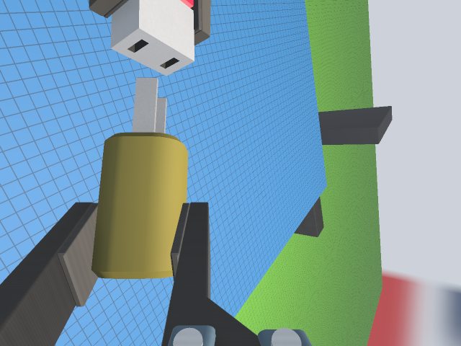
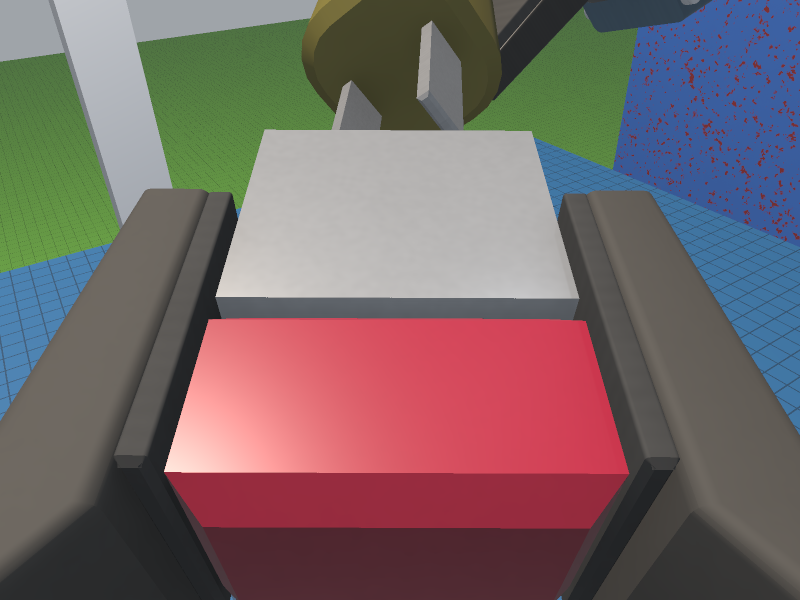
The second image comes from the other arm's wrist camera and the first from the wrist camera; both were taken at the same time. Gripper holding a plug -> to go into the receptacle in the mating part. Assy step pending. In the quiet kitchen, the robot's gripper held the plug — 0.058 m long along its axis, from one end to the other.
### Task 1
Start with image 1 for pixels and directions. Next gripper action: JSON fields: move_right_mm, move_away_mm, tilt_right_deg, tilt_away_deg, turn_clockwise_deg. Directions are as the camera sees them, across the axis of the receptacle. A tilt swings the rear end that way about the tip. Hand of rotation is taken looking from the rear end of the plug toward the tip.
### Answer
{"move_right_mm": 0.5, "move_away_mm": -1.7, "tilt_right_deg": 3, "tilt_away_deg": 1, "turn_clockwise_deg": -38}
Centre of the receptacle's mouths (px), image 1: (154, 55)
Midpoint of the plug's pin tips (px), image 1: (152, 88)
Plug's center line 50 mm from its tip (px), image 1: (142, 247)
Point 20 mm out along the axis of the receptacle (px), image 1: (154, 112)
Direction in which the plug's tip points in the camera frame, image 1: [0.00, -0.97, 0.23]
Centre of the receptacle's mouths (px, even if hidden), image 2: (397, 200)
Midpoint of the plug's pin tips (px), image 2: (391, 151)
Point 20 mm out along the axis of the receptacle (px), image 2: (398, 96)
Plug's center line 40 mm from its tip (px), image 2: (408, 11)
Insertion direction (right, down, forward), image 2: [0.00, 0.71, -0.70]
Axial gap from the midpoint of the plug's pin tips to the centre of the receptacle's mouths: 11.0 mm
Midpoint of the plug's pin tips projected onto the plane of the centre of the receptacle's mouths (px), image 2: (390, 214)
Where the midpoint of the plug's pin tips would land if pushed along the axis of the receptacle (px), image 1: (153, 58)
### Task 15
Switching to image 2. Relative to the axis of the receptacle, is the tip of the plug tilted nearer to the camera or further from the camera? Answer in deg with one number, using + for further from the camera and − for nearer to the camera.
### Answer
-0.8
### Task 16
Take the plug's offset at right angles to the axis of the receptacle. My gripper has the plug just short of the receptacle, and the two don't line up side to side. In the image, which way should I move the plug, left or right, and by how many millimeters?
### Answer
Right, 0.7 mm
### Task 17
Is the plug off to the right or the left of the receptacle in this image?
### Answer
The left
